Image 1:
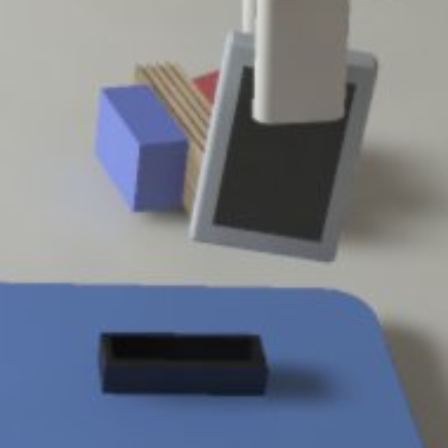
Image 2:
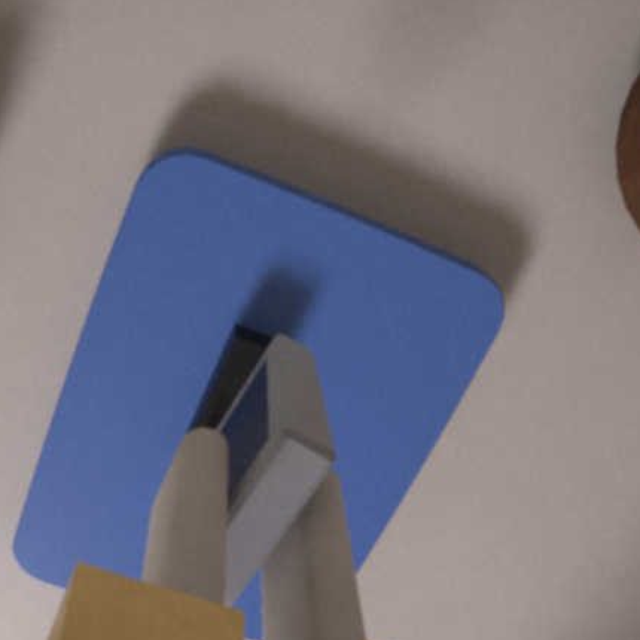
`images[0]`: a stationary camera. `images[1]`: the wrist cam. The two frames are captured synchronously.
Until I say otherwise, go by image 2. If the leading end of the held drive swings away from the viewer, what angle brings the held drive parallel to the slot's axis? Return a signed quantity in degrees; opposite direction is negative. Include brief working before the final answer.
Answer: Leading end at (252, 410)
30 mm back along its center line: (250, 480)
If it were straight, that would be at (264, 501)
The difference has a component of 21.4 px toward the viewer
At about 5.23 px/mm, that's 21.4 / 5.23 = 4.1 mm
Its tail end leans asin(4.1 / 30) = 8° that way, so its leading end points away from the viewer
Answer: -8
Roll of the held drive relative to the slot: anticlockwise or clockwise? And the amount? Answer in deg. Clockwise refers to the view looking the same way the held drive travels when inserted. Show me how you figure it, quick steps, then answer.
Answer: Across its leading end, its midline runs from (238, 403) to (266, 418)
Matched to the slot, that would run from (237, 405) to (267, 416)
So it's rolled about 8° clockwise
Answer: clockwise, 8 degrees
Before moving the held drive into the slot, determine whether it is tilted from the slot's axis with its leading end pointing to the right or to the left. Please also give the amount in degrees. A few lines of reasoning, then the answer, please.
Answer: Leading end at (252, 410)
30 mm back along its center line: (250, 480)
If it were straight, that would be at (264, 501)
The difference has a component of 11.9 px to the left
At about 6.41 px/mm, that's 11.9 / 6.41 = 1.9 mm
Its tail end leans asin(1.9 / 30) = 4° that way, so its leading end points to the right
Answer: right, 4 degrees
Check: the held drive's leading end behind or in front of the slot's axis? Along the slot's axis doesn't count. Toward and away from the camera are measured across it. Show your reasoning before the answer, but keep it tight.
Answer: Image 2: leading end at (252, 410), slot at (231, 415)
Image 1: leading end at (261, 246), slot at (183, 348)
Let g be the gap along the axis, d the offset away from image 2's camera, and s the offset to the right in image 2
s ≈ 4.4 mm
In image 2 it looks -0.5 mm out along the axis: 0.48 g + 0.87 d - 0.02 s = -0.5
In image 1 it looks 24.6 mm out along the axis: 0.82 g - 0.36 d - 0.45 s = 24.6
Solving: g = 25.9 mm, d = -14.8 mm
Answer: in front
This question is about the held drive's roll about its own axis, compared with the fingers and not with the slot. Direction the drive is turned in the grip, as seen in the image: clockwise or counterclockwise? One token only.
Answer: clockwise
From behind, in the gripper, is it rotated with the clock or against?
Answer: with
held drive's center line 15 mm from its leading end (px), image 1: (274, 185)
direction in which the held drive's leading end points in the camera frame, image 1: [-0.15, 0.91, 0.38]
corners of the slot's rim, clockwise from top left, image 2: (241, 347), (278, 360), (222, 477), (187, 465)
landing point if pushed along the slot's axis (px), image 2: (244, 355)
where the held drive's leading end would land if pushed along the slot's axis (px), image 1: (247, 342)
